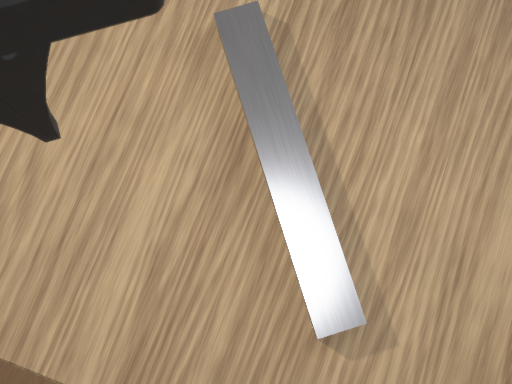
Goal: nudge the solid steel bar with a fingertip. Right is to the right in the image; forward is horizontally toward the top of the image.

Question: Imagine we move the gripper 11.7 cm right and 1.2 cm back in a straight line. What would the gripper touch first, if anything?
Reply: Nothing
